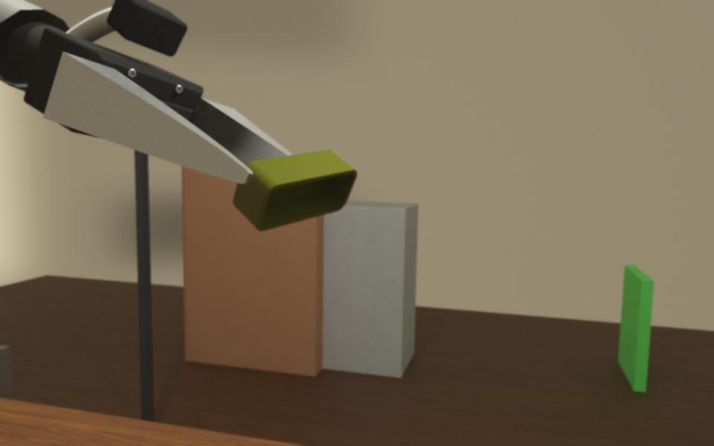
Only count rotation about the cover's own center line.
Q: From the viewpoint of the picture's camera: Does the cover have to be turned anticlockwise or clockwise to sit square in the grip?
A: Clockwise
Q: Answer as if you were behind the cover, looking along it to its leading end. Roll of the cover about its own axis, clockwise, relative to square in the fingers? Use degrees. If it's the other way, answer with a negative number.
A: +19
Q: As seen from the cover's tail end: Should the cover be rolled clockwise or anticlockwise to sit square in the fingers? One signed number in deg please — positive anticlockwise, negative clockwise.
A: +19
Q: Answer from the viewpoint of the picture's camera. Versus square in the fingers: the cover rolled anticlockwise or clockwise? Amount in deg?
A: Anticlockwise, 19 degrees
